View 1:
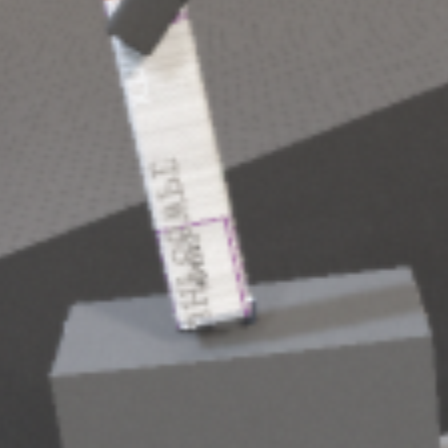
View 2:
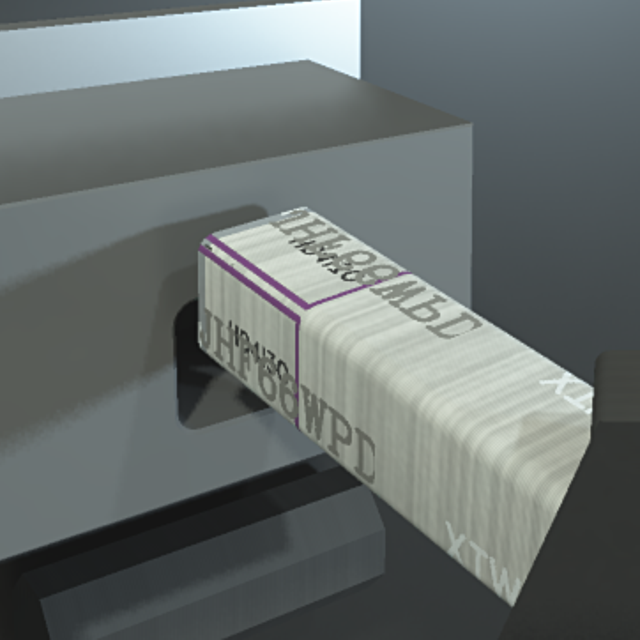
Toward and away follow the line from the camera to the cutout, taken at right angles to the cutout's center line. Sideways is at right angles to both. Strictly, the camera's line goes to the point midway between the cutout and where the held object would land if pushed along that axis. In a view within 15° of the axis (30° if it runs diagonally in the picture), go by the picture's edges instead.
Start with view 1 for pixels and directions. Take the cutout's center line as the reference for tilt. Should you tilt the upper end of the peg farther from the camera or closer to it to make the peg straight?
closer

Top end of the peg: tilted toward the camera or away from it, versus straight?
Away

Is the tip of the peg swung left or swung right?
It's swung right.

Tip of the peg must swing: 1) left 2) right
1

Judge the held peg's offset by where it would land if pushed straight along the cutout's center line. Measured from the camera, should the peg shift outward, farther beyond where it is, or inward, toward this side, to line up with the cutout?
Outward
